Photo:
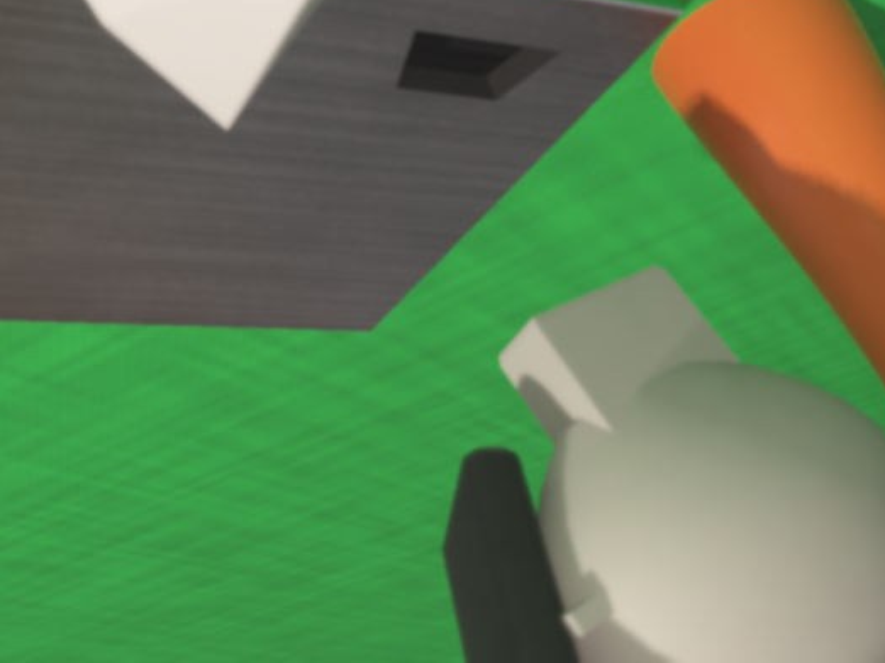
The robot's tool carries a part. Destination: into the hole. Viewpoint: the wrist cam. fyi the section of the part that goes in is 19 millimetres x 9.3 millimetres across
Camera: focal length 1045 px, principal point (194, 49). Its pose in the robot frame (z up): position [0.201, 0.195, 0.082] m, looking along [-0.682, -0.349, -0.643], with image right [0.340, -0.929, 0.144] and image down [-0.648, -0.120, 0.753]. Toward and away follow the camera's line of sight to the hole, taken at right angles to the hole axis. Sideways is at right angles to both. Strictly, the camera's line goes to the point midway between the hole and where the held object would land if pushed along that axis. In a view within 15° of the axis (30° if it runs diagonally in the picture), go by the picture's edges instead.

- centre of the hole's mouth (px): (468, 68)
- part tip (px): (569, 313)
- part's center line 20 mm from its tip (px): (720, 518)
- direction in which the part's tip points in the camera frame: [-0.46, -0.74, 0.50]
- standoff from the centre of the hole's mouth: 30 mm
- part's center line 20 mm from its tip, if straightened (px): (661, 537)
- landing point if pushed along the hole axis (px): (469, 68)
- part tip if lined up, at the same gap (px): (568, 313)
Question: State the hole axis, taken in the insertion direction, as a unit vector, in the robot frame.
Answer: [0.00, 0.00, -1.00]
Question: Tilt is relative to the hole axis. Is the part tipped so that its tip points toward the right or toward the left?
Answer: Its tip points toward the left.
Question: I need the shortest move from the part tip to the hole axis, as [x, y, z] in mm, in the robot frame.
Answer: [0.0, 0.1, 0.0]
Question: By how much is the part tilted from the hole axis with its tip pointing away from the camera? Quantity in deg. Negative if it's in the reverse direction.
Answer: -13.2
